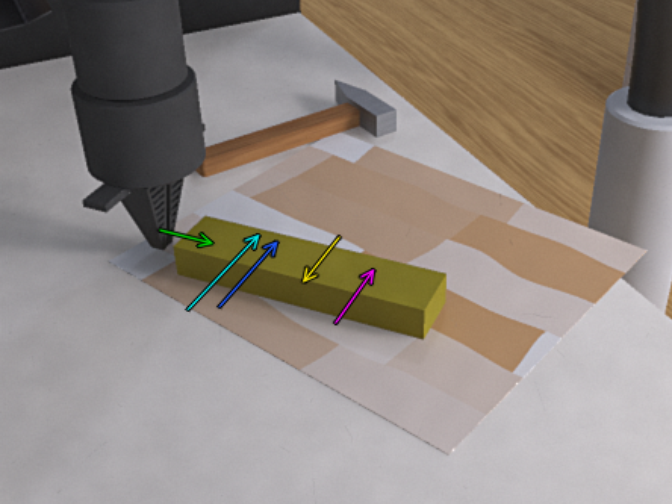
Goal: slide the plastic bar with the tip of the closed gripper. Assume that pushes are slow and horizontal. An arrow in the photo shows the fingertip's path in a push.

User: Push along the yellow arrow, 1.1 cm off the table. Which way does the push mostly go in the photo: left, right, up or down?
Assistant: down

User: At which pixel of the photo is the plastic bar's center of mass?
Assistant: (307, 274)

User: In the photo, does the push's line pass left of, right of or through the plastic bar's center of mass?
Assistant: Through it

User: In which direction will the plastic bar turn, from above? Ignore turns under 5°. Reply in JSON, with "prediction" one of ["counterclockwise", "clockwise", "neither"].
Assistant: {"prediction": "neither"}
